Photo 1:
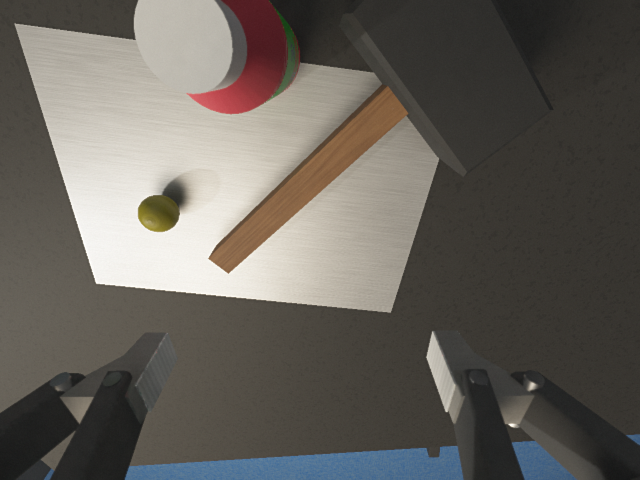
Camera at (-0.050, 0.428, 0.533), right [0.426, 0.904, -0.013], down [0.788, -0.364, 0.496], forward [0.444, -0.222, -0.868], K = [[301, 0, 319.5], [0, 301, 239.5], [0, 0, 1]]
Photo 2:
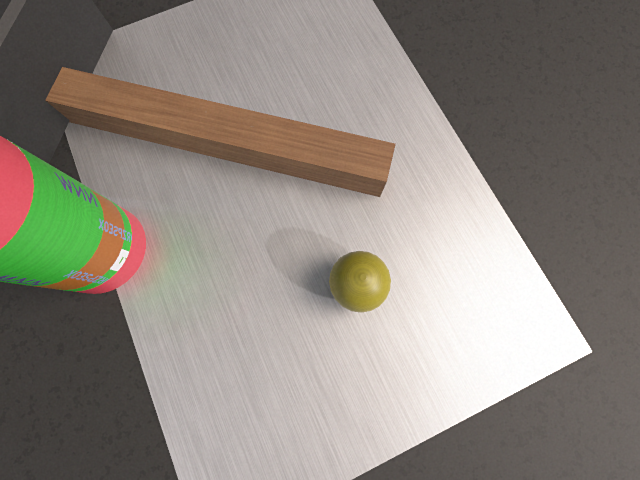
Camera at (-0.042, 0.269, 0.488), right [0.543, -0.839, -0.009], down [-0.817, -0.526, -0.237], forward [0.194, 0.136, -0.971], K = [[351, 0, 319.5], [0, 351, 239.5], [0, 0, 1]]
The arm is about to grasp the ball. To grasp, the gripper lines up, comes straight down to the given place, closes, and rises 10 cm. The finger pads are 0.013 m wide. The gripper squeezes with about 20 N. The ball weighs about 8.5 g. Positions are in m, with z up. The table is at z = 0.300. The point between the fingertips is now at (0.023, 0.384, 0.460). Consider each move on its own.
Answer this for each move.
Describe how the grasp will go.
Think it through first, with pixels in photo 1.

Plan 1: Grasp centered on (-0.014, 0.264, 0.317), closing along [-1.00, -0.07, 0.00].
Open fingertips: (113, 167) and (194, 257)
Their height above the table: 0.017 m
Way in: clear.
The fingers overlap it by 0.013 m from their tips.
Width at the pads: 0.029 m
Once gripped, the pads press on it about 10° from head-on.
Weight: about 8.5 g
Center of mass: (159, 213), 0.001 m horizontally from the middle of where it's gripped
The pads can hold that.
Answer: It's held firmly, and lifts cleanly.

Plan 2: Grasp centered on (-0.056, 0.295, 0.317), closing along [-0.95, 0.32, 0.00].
Open fingertips: (124, 78) and (174, 207)
Their height above the table: 0.017 m
Way in: a finger hits the ball at (163, 219).
Answer: A finger hits the ball on the way in.

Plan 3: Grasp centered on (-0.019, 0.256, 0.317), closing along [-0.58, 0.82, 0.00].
Open fingertips: (132, 255) and (160, 165)
Their height above the table: 0.017 m
Way in: clear.
The fingers overlap it by 0.013 m from their tips.
Width at the pads: 0.028 m
Once gripped, the pads press on it about 15° from head-on.
Weight: about 8.5 g
Center of mass: (159, 213), 0.008 m horizontally from the middle of where it's gripped
The pads can hold that.
Answer: It's held firmly, and lifts cleanly.

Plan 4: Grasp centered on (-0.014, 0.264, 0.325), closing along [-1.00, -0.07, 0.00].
Open fingertips: (105, 170) and (191, 262)
Their height above the table: 0.025 m
Way in: clear.
The fingers overlap it by 0.005 m from their tips.
They meet a corner or a slope.
That's too steep for friction to hold.
Answer: It slips out of the fingers as they lift.

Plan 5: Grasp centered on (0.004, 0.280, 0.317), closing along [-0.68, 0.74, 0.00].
Open fingertips: (178, 268) and (197, 176)
Their height above the table: 0.017 m
Way in: clear.
Between the pads: nothing. They close 0.002 m to the side of it.
Answer: The fingers miss it, and close on air.
